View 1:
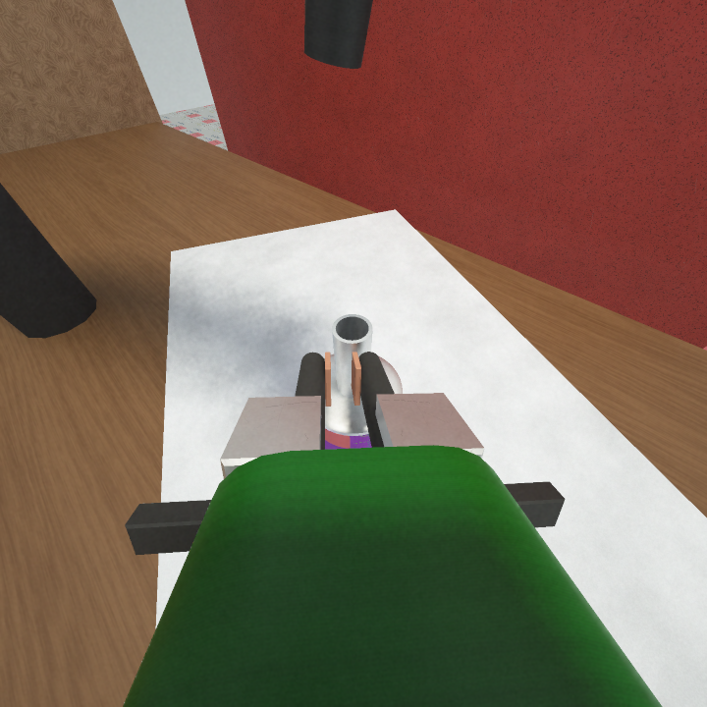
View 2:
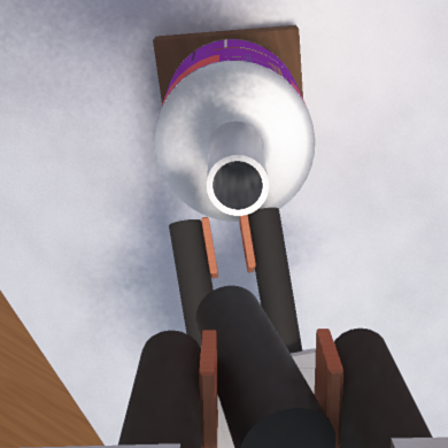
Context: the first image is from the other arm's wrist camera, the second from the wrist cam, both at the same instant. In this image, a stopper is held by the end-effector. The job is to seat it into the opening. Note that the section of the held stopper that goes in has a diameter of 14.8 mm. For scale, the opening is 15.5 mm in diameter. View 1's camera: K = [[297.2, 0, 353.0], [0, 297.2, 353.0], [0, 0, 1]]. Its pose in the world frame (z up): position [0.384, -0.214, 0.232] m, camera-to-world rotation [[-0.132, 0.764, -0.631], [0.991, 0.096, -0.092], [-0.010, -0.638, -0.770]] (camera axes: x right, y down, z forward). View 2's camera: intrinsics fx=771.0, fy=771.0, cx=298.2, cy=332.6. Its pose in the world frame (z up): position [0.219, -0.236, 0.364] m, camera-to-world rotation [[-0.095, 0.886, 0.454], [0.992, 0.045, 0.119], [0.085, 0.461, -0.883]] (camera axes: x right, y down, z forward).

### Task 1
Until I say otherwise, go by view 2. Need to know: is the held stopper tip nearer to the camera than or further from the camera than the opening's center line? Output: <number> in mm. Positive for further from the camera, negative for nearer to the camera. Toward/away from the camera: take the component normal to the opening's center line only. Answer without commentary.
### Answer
0.3

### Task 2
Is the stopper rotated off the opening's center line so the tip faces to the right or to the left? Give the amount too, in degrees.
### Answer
12° left

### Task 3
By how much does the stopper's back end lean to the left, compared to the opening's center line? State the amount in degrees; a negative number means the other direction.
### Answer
-12

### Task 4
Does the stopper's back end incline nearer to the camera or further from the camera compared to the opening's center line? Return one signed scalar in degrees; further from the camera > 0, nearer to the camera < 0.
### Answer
2

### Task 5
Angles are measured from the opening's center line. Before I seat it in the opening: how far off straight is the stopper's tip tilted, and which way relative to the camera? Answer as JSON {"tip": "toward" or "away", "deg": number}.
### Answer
{"tip": "toward", "deg": 2}

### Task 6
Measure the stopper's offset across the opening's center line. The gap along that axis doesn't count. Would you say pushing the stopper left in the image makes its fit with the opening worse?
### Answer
Yes

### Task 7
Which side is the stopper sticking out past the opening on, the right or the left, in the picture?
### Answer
left
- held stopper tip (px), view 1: [333, 58]
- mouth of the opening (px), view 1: [352, 328]
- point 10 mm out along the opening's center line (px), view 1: [351, 312]
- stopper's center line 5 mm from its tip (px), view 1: [336, 27]
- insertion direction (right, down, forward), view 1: [0.01, 0.64, 0.77]
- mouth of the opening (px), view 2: [237, 185]
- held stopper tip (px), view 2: [228, 315]
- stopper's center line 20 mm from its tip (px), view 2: [250, 365]
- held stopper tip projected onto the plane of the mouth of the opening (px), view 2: [227, 186]
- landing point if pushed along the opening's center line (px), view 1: [345, 328]
